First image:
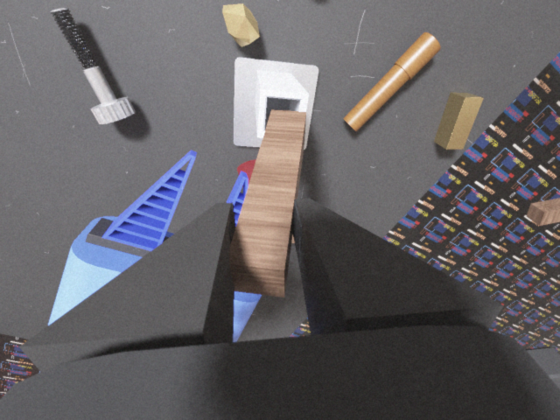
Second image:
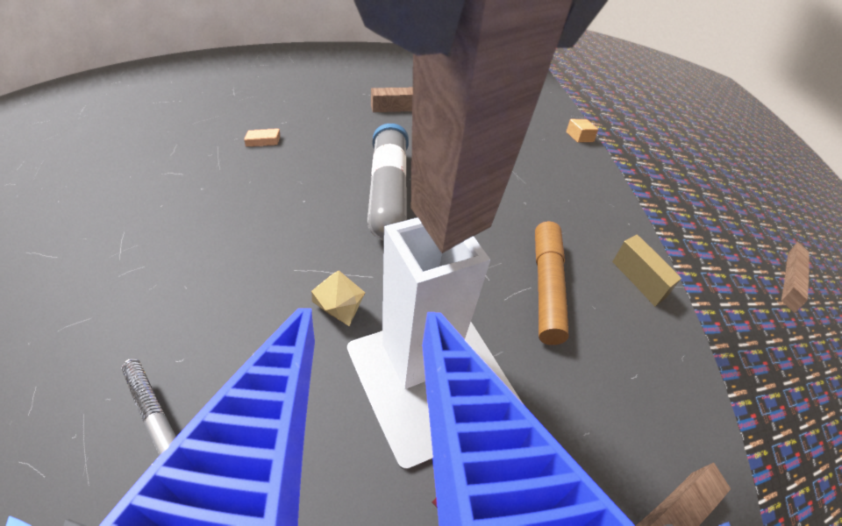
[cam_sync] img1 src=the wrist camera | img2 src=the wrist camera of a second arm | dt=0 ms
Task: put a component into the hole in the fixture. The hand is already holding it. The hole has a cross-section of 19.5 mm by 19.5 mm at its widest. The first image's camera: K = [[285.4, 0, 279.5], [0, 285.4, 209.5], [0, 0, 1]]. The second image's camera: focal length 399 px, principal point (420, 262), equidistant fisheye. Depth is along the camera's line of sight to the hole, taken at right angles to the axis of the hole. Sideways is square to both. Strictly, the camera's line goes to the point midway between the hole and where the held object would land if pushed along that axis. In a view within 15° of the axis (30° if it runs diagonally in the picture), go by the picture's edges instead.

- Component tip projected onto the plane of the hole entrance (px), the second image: (446, 244)
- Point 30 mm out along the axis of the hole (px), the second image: (447, 171)
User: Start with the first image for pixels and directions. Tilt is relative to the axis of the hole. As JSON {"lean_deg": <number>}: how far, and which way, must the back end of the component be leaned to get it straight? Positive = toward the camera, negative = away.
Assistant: {"lean_deg": 10}
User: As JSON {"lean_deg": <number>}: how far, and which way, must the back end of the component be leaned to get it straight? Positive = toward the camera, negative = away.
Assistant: {"lean_deg": 10}
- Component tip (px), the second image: (450, 217)
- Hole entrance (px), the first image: (282, 116)
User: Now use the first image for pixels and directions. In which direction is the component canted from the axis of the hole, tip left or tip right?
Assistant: Right
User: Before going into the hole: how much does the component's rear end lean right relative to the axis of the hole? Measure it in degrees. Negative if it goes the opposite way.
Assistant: -17
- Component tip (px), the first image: (288, 126)
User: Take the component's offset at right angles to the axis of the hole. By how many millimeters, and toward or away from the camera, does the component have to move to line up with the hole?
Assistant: 3 mm toward the camera.
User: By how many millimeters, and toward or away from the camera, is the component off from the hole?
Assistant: 3 mm away from the camera.
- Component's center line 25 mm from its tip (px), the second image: (459, 172)
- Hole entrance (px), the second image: (436, 242)
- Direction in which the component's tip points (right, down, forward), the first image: [0.13, -0.73, 0.67]
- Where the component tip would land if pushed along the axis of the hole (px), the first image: (286, 120)
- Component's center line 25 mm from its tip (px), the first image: (283, 153)
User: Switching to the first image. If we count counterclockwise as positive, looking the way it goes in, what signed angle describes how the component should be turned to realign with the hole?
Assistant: -7°
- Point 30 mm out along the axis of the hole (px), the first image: (287, 132)
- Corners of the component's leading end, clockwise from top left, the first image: (271, 109), (306, 111), (304, 141), (272, 139)
